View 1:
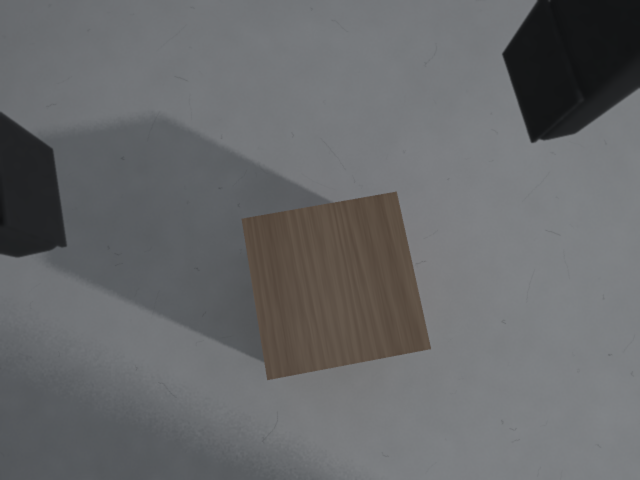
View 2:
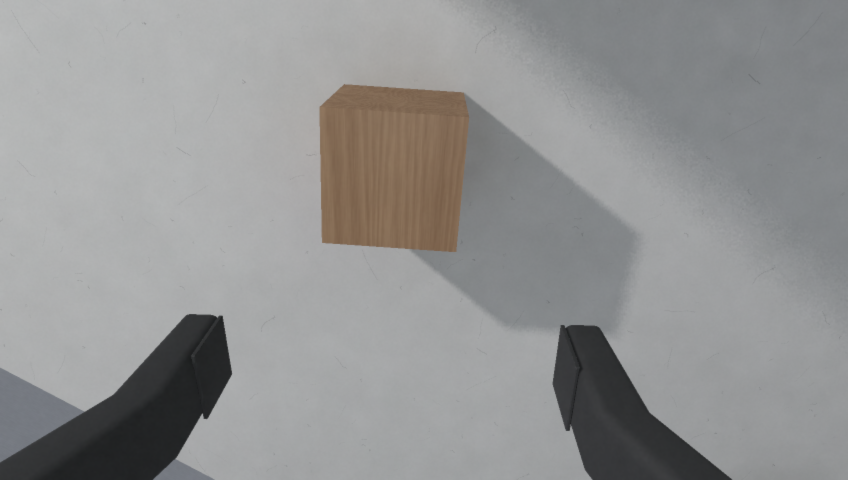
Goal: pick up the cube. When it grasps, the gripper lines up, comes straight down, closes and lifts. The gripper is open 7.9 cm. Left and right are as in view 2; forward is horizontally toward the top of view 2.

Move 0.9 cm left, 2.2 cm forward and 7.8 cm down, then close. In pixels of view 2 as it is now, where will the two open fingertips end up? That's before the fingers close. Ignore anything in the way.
[273, 165] and [495, 170]

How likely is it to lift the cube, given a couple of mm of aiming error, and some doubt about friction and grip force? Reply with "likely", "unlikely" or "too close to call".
likely

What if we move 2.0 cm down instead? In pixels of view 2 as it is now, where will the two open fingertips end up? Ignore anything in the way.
[254, 301] and [541, 309]

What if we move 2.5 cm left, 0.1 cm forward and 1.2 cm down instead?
[148, 313] and [450, 322]

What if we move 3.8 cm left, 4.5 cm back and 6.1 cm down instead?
[204, 346] and [412, 352]

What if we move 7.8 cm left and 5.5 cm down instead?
[60, 244] and [292, 250]

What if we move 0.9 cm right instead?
[264, 345] and [594, 355]

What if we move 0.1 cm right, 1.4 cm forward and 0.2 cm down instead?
[225, 291] and [565, 300]

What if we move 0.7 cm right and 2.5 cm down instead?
[284, 292] and [563, 300]
